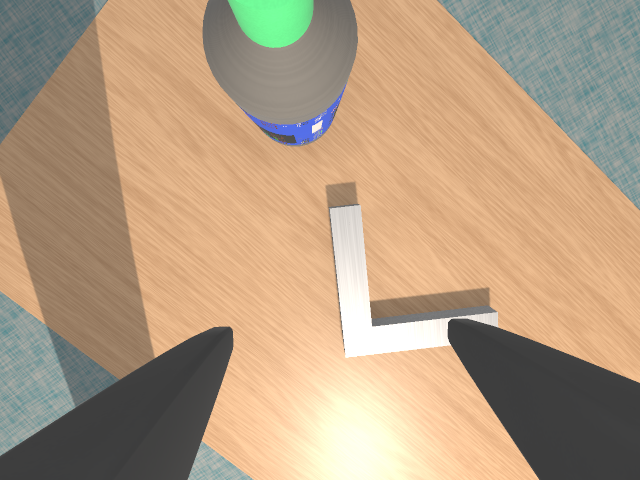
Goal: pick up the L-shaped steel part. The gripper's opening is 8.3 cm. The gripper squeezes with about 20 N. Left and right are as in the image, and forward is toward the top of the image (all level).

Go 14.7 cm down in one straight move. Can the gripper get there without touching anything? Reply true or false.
true
